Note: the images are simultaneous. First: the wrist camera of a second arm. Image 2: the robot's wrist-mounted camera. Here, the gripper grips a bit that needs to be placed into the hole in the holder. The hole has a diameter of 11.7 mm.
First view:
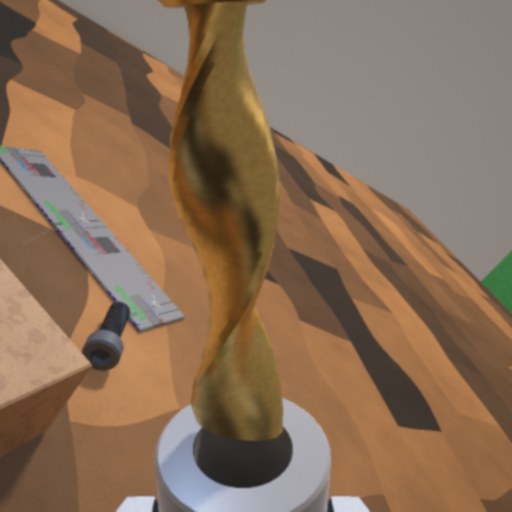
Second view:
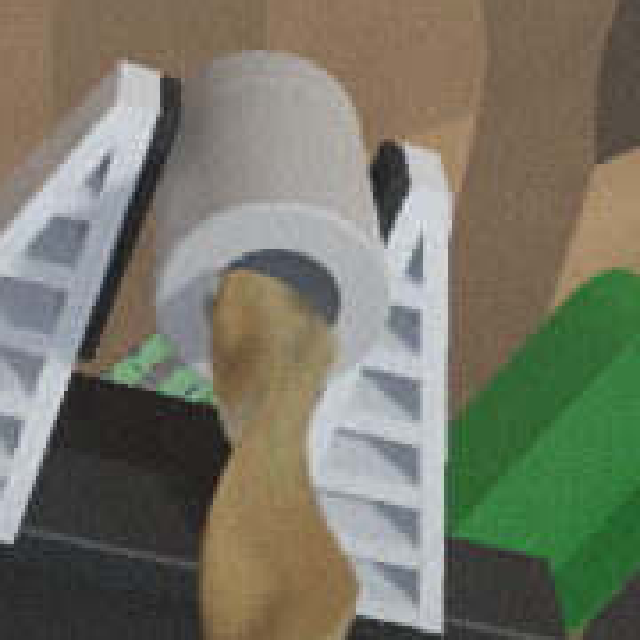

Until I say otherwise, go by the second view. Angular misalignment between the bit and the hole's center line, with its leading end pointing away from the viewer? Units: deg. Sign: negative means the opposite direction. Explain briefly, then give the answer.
If it were straight, the bit would be seen about 36° from end-on
It's seen about 35° from end-on
Its tail end leans 36 - 35 = 1° toward the viewer, so its leading end points away from the viewer
Answer: +1
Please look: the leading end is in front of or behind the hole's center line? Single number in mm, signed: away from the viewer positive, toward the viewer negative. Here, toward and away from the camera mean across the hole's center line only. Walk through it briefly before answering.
The second view: leading end at [273, 306], hole at [273, 305]
The first view: leading end at [238, 423], hole at [242, 446]
Let g be the gap along the axis, d the offset away from the second view's camera, and s the offset to the right in the second view
s ≈ 0.0 mm
In the second view it looks 0.1 mm out along the axis: 0.59 g + 0.81 d = 0.1
In the first view it looks 2.4 mm out along the axis: 0.71 g - 0.65 d + 0.28 s = 2.4
Solving: g = 2.1 mm, d = -1.4 mm
Answer: -1.4
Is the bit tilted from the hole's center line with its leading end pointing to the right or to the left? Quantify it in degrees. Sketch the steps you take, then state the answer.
Leading end at [273, 306]
30 mm back along its center line: [279, 563]
If it were straight, that would be at [295, 567]
The difference has a component of 16.2 px to the left
At about 14.89 px/mm, that's 16.2 / 14.89 = 1.1 mm
Its tail end leans asin(1.1 / 30) = 2° that way, so its leading end points to the right
Answer: 2° right
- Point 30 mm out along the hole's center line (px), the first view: [242, 201]
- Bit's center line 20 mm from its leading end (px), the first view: [229, 270]
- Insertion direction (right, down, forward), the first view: [0.00, 0.93, 0.37]
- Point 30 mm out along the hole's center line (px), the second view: [294, 560]
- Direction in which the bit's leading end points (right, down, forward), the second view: [-0.03, -0.54, 0.84]
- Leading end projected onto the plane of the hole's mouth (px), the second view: [272, 291]
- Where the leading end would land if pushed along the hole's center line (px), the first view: [238, 437]
